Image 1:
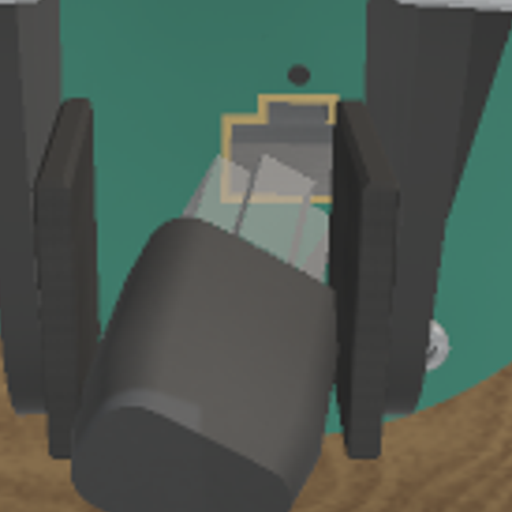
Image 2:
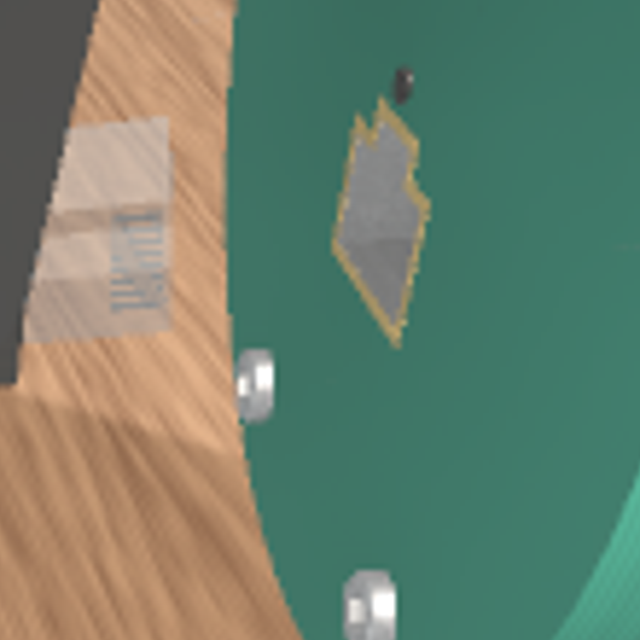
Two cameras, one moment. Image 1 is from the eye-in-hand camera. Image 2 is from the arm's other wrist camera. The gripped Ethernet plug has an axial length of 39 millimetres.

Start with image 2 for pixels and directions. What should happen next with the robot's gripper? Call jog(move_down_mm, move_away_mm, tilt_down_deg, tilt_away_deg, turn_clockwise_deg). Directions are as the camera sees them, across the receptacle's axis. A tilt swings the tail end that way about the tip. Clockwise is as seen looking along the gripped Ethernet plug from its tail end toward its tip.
jog(1.2, -4.1, -1, -13, -27)
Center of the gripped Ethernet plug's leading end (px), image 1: [259, 212]
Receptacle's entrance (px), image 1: [295, 159]
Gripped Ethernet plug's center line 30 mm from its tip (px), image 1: [202, 410]
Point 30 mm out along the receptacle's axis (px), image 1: [329, 292]
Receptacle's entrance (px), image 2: [376, 228]
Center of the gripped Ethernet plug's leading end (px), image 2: [171, 225]
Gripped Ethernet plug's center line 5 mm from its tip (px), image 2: [93, 233]
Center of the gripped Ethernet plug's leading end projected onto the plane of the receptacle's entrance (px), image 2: [355, 211]
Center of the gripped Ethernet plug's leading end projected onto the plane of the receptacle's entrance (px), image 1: [251, 165]
